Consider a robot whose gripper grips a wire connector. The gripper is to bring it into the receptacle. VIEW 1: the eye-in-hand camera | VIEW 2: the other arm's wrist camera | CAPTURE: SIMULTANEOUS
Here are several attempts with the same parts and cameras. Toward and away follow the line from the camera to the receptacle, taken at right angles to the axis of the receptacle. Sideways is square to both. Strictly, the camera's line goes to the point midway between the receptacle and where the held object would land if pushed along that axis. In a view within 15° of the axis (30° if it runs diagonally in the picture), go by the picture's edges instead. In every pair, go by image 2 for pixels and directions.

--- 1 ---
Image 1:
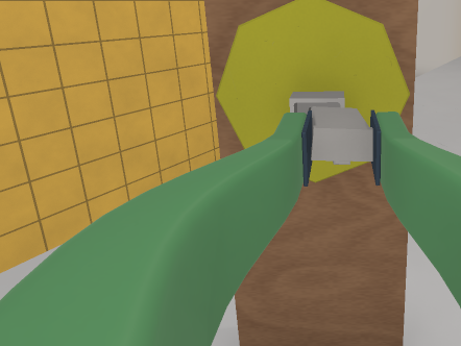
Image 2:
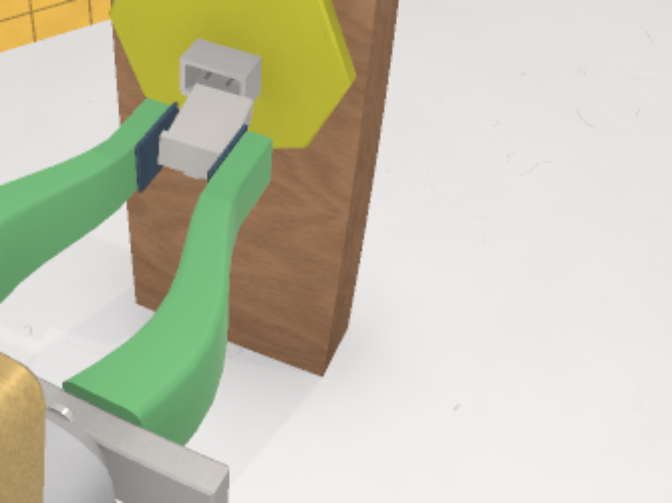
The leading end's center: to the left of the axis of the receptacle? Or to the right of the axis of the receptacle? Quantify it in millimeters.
4.8 mm right

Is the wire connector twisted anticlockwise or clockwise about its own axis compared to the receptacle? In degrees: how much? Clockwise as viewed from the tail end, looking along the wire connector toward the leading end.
6° clockwise

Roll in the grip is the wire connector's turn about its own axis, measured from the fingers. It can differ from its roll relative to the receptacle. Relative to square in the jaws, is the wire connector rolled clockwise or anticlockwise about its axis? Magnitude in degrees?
6° clockwise

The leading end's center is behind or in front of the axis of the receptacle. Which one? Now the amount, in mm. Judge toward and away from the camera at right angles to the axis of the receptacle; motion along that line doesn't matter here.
2.6 mm in front

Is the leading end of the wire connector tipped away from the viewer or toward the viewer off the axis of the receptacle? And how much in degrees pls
4° away

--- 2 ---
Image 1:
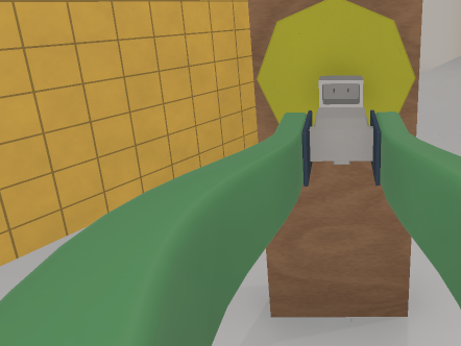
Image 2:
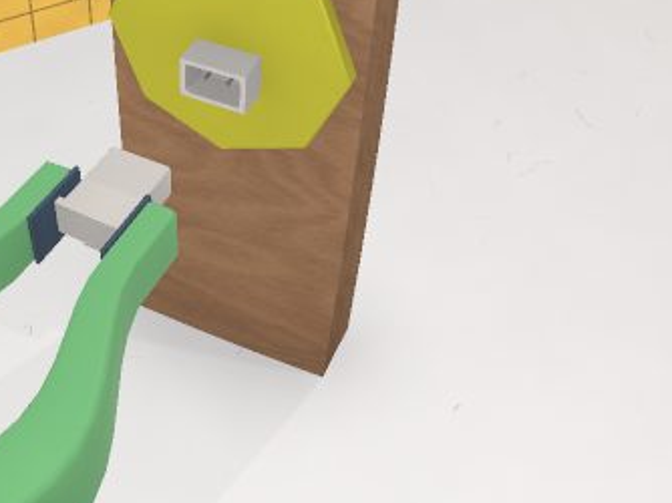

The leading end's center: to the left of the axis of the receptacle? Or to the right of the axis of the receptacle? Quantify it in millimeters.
0.0 mm

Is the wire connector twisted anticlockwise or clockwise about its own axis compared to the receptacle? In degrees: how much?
0°

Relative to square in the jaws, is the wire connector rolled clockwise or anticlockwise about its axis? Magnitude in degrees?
0°

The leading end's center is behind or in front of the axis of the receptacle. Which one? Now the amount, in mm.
0.0 mm

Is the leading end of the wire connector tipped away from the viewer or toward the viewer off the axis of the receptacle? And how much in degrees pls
0°

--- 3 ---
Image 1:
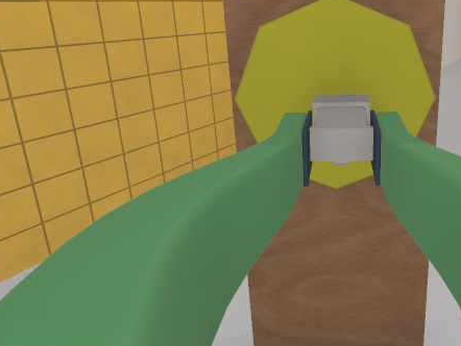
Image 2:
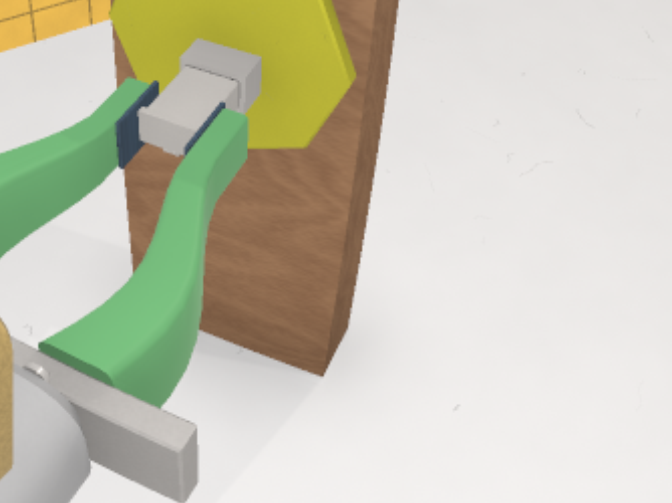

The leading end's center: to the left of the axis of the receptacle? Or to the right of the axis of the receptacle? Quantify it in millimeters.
0.0 mm

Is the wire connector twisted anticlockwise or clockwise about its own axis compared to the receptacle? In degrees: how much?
0°

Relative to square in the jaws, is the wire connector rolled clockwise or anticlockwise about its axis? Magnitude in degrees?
0°

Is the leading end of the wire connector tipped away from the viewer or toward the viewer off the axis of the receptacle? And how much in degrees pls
0°

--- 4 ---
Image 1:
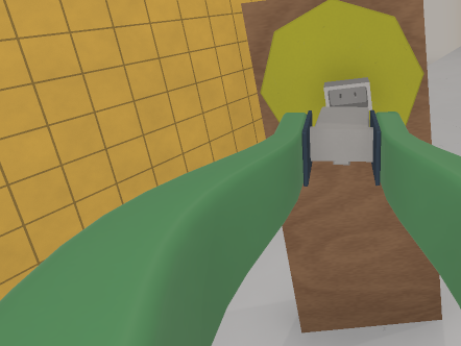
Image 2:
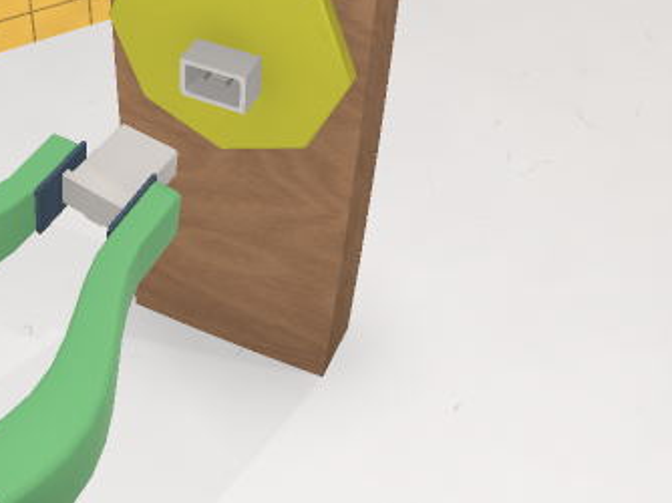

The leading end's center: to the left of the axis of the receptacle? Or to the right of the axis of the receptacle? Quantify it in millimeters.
1.7 mm left

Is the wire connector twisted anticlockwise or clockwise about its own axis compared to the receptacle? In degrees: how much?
6° clockwise

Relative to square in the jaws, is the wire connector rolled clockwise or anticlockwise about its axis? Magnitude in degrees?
0°

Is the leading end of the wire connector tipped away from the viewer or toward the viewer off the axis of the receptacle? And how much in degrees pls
2° toward

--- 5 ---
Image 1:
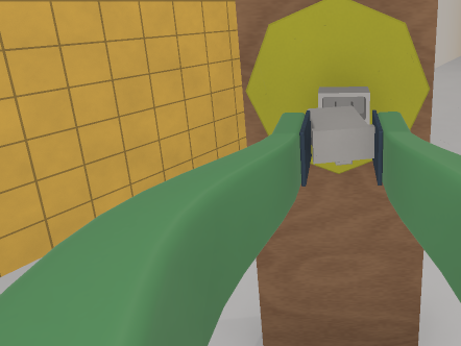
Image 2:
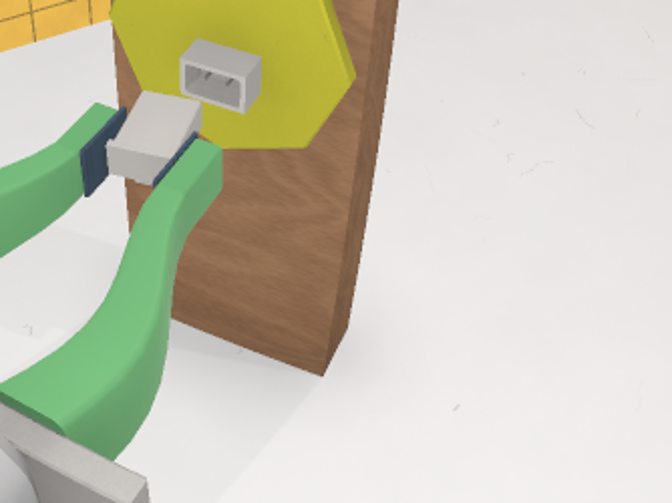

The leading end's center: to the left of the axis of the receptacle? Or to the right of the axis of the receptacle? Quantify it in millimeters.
3.9 mm left

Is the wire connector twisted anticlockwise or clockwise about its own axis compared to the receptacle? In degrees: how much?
0°

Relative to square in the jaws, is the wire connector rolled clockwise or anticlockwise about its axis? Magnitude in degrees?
0°

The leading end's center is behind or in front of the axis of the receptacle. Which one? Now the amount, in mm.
2.3 mm behind

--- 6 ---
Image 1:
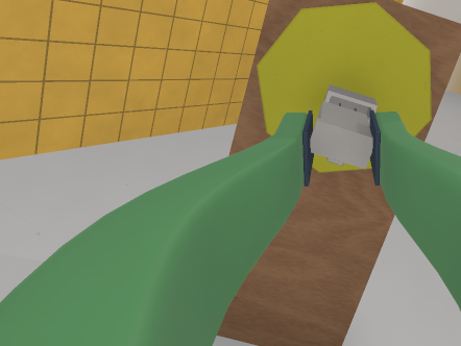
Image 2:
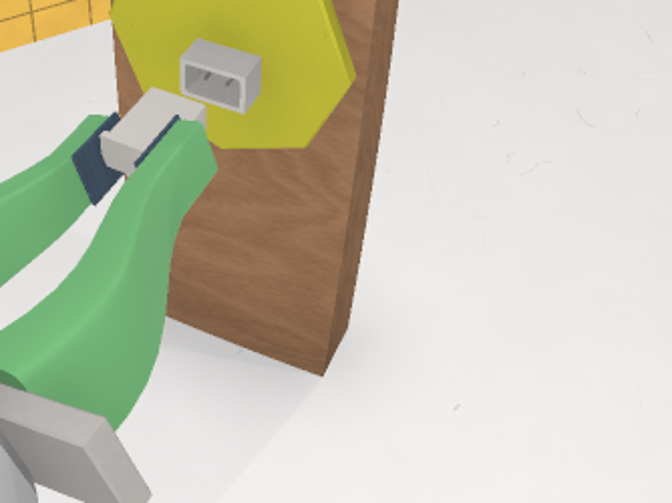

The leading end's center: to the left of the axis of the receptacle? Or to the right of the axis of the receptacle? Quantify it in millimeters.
2.7 mm left

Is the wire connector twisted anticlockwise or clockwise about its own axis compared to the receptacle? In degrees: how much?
1° clockwise

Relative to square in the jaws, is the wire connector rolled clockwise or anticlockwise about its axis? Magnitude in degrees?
19° clockwise

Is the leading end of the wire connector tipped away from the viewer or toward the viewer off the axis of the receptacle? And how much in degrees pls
0°
